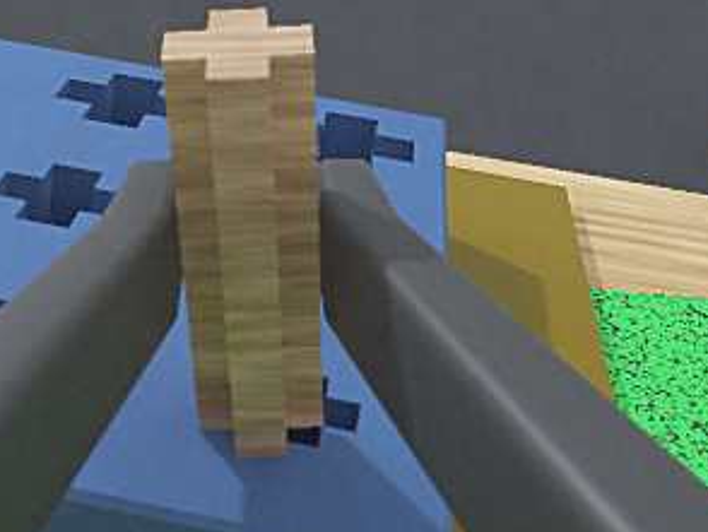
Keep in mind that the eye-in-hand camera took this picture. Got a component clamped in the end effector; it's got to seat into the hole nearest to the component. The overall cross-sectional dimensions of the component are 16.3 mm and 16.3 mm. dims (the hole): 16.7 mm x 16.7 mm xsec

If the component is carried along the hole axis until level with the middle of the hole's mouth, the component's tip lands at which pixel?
x=258, y=423

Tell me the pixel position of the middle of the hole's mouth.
x=300, y=406

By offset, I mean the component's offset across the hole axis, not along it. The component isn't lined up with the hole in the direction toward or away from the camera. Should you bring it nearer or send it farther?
Farther

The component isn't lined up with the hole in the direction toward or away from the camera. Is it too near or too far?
Too near

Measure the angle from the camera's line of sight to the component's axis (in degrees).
46

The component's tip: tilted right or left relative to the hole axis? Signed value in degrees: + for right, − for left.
9

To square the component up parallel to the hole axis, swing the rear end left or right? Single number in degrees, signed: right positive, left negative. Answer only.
9

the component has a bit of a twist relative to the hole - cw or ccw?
ccw

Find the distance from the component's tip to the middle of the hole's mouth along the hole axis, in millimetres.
2

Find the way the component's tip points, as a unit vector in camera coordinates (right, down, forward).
[0.05, 0.84, 0.54]

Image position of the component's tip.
x=261, y=410

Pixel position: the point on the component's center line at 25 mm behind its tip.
x=251, y=262

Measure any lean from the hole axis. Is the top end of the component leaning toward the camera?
Yes

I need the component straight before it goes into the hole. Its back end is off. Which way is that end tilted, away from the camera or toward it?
Toward the camera.

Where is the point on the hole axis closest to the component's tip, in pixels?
x=302, y=393

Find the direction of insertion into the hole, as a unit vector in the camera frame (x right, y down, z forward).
[-0.13, 0.90, 0.41]
